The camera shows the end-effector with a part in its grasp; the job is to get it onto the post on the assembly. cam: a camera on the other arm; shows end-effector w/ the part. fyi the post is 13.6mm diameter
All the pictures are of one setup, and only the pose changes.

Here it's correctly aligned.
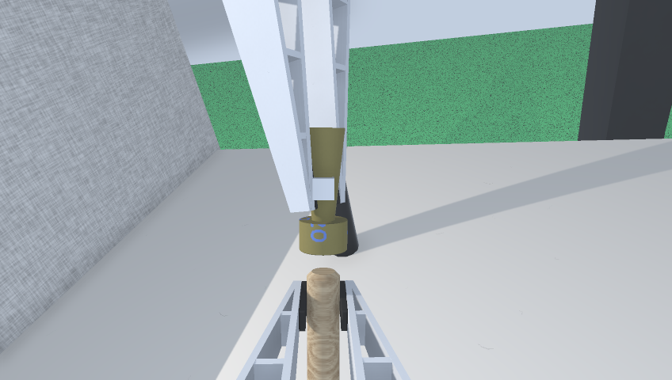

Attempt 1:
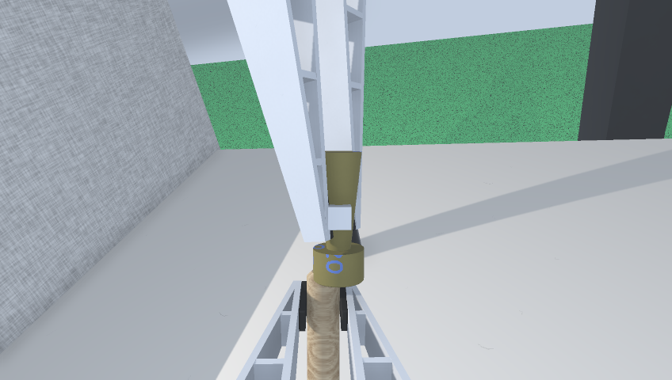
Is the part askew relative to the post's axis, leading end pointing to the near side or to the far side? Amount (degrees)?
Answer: 1° to the far side
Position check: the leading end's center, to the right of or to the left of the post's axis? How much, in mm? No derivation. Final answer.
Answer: 6.0 mm right
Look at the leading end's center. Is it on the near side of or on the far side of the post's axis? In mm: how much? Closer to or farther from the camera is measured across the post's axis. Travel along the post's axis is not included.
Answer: 10.6 mm to the near side
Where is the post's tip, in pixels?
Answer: [323, 271]
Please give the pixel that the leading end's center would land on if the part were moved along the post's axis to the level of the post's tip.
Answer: [338, 279]

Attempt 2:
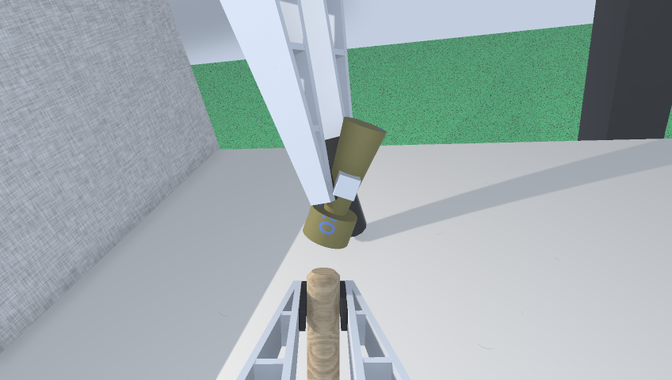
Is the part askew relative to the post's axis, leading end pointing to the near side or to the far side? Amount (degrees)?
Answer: 11° to the far side
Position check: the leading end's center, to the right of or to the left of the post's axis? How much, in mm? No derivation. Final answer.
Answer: 0.8 mm right
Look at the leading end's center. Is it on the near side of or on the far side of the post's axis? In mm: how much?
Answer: 2.3 mm to the far side
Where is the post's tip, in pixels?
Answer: [323, 271]
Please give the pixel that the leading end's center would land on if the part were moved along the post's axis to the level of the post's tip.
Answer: [325, 269]

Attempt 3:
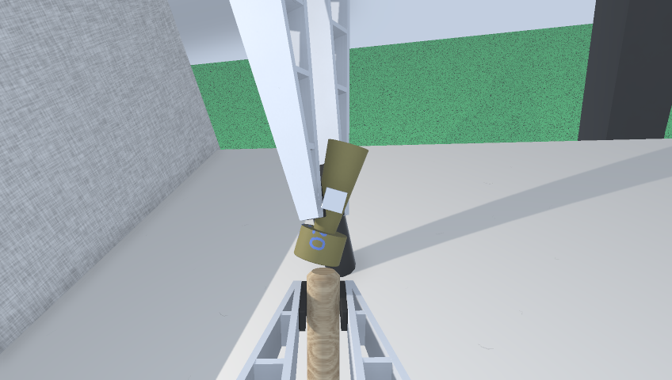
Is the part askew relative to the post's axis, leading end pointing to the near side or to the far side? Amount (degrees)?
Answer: 5° to the near side
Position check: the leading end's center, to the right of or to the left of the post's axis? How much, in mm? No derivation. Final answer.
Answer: 2.8 mm left
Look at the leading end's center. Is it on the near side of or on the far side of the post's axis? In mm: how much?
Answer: 1.9 mm to the far side
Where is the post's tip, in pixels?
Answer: [323, 271]
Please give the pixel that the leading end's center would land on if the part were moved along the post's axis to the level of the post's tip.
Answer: [316, 269]

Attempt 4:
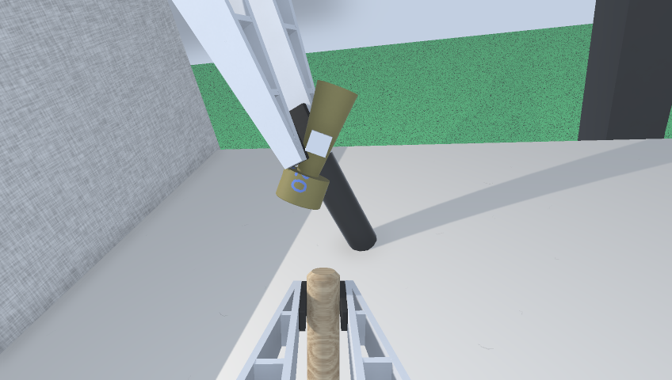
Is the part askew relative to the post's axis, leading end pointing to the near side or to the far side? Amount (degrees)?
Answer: 3° to the far side
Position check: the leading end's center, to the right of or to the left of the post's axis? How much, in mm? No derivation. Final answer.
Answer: 10.3 mm left
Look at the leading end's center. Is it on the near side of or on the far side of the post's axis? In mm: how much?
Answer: 6.6 mm to the far side
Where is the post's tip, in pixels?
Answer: [323, 271]
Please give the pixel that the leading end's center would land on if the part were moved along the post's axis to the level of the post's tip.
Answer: [298, 266]

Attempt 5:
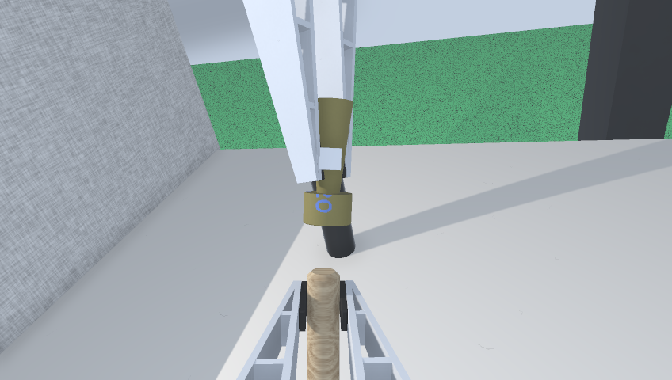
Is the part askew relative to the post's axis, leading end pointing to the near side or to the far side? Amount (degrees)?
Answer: 3° to the near side
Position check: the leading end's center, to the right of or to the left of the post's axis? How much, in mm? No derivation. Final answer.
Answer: 1.5 mm right
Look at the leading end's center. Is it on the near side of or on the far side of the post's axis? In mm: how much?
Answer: 0.4 mm to the far side
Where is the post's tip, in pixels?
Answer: [323, 271]
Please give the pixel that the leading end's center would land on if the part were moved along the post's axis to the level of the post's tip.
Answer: [327, 270]

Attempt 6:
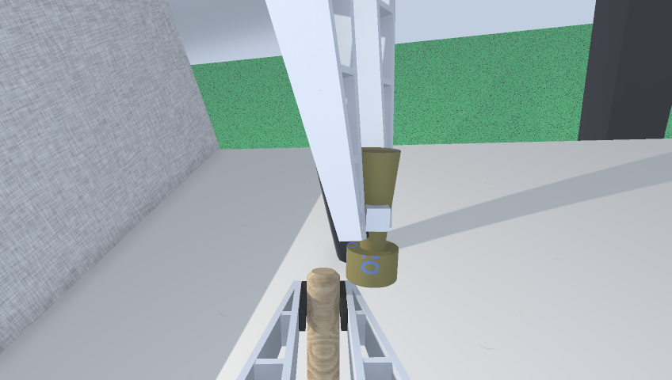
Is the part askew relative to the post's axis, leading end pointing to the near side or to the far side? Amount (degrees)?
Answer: 5° to the far side
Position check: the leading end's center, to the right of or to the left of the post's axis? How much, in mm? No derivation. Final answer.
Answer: 18.8 mm right
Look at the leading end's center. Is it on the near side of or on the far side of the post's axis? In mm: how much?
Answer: 11.2 mm to the near side
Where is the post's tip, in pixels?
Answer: [323, 271]
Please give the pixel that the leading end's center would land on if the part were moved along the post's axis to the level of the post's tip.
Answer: [371, 280]

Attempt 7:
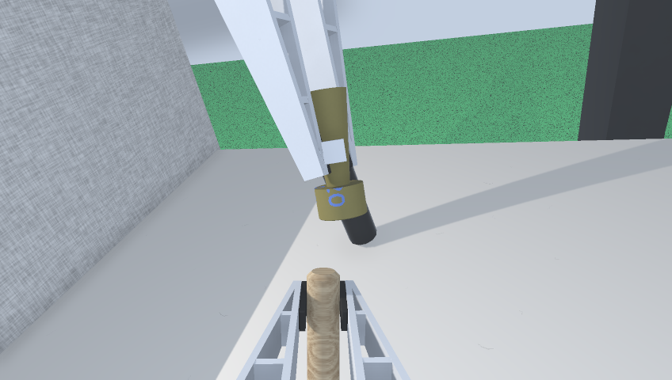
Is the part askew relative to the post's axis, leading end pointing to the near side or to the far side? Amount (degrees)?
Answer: 1° to the far side
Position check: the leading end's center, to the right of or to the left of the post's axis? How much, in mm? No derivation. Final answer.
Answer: 8.0 mm right
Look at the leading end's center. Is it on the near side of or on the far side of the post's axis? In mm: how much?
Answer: 2.1 mm to the near side
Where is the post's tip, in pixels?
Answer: [323, 271]
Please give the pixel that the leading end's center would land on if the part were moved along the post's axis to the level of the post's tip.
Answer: [342, 272]
